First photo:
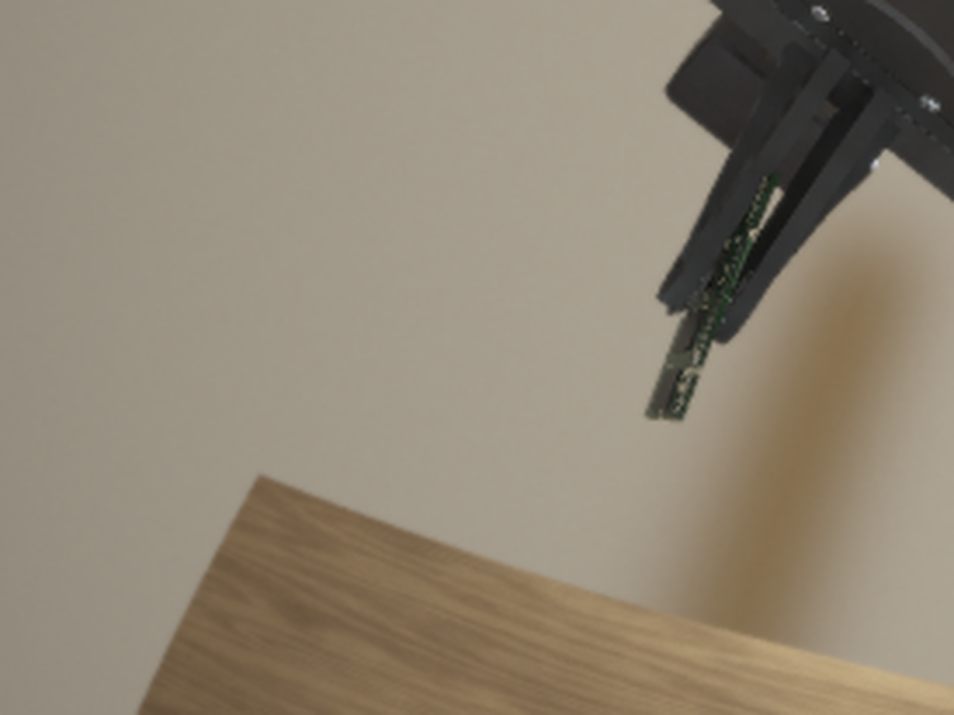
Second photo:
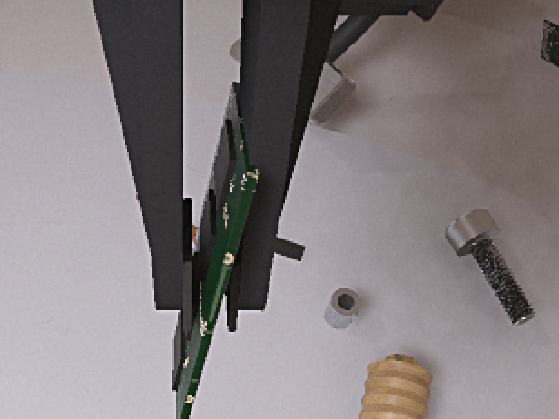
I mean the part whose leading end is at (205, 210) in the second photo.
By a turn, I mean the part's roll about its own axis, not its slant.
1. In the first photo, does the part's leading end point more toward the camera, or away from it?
toward

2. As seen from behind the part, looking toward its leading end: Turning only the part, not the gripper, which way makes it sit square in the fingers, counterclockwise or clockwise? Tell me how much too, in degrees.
counterclockwise, 10°
